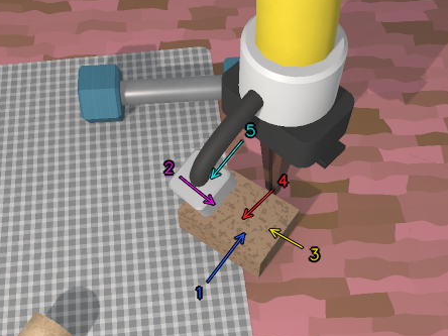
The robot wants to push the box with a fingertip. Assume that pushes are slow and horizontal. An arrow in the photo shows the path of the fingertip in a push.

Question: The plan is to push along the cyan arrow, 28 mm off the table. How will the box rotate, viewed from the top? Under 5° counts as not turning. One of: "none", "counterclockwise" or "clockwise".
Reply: counterclockwise
